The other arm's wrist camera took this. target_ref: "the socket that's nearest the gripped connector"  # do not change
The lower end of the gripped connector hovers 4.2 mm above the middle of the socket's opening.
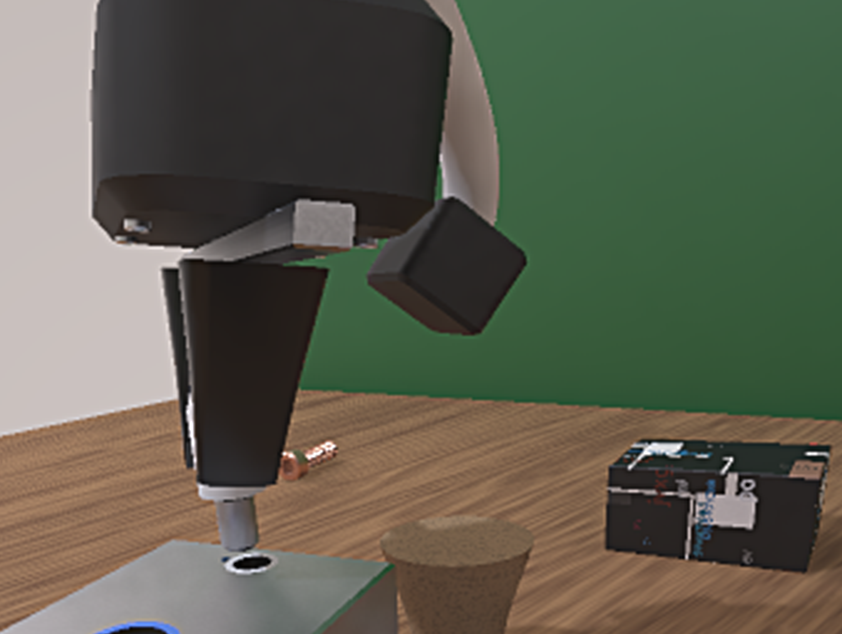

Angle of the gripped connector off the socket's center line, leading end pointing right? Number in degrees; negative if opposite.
1
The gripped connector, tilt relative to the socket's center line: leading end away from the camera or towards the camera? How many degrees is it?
0°
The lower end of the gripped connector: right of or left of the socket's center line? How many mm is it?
Left, 2.1 mm
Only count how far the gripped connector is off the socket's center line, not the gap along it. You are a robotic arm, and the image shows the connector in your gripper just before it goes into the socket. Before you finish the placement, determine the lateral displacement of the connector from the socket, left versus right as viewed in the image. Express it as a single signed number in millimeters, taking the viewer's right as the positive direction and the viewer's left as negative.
-2.1 mm
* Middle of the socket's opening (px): (251, 563)
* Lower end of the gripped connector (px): (241, 547)
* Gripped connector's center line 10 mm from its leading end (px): (235, 507)
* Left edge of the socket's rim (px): (232, 565)
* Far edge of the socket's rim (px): (251, 556)
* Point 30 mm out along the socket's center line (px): (237, 438)
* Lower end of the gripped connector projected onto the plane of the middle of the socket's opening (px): (243, 564)
